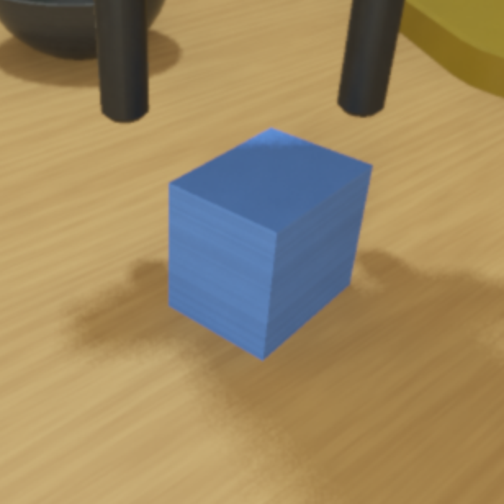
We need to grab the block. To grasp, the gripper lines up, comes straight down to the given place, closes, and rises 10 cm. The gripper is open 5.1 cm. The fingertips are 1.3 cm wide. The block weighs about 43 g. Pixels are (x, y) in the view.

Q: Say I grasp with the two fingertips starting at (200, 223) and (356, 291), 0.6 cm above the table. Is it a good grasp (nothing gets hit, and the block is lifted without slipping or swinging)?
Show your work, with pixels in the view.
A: Way in: clear.
The fingers overlap it by 3.1 cm from their tips.
Width at the pads: 3.1 cm
Once gripped, the pads press on it head-on.
Weight: about 43 g
Center of mass: (267, 238), 1.0 cm horizontally from the middle of where it's gripped
The pads can hold that.
Answer: Yes.
